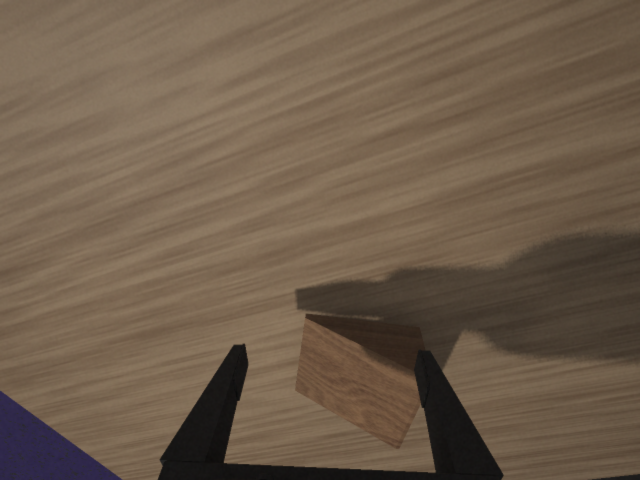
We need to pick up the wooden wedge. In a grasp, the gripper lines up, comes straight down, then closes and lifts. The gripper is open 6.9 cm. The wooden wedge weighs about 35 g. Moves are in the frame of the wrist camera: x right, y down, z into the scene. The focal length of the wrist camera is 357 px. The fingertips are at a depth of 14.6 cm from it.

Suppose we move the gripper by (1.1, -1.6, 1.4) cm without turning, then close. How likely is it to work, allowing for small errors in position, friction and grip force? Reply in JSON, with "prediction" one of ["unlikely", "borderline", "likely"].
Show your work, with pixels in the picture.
Open fingertips: (277, 309) and (431, 313)
Their height above the table: 1.2 cm
Way in: clear.
Between the pads: nothing. They close 1.0 cm to the side of it.
Answer: {"prediction": "unlikely"}

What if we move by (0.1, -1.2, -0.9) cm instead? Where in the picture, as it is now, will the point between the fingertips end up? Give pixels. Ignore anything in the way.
(334, 332)

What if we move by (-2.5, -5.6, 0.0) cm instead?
(270, 219)

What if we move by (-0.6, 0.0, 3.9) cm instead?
(316, 332)
